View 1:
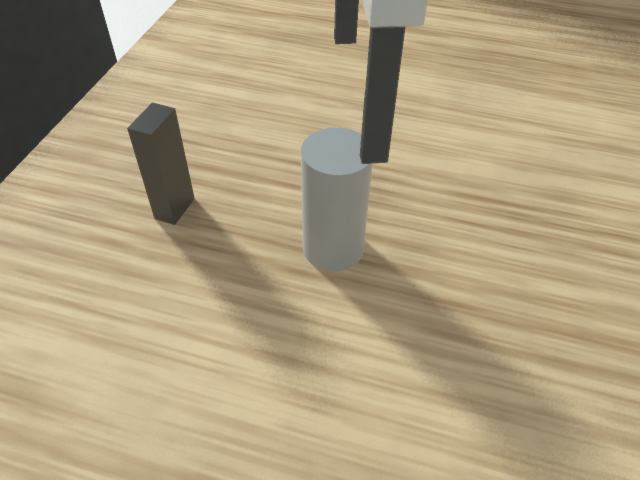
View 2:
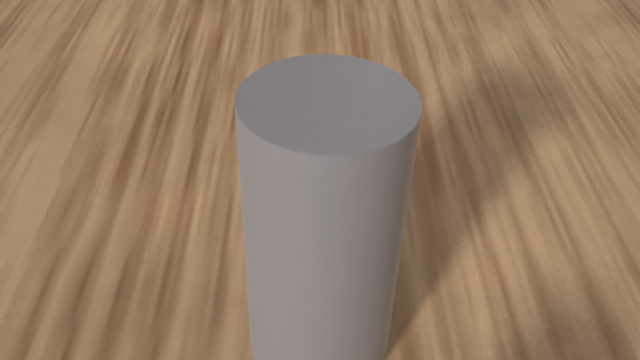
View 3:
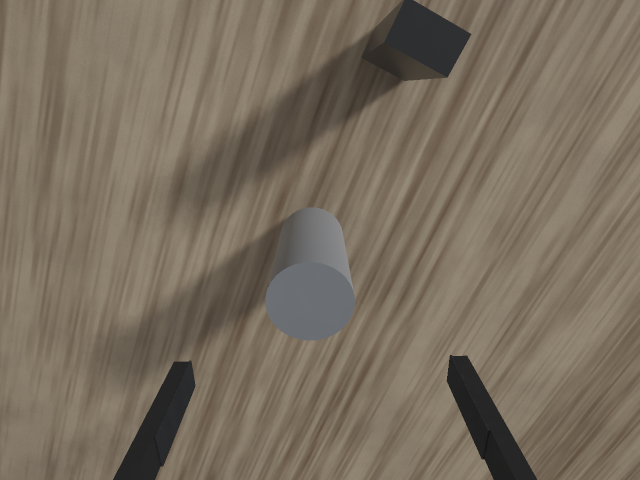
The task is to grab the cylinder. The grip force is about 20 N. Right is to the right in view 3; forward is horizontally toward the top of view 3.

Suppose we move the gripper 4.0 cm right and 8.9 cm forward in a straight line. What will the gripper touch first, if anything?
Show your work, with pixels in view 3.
Path of the gripper's tip: (321, 370) to (456, 124)
Height above the table: 11.6 cm to 11.6 cm
Nothing is in the way.
Answer: Nothing
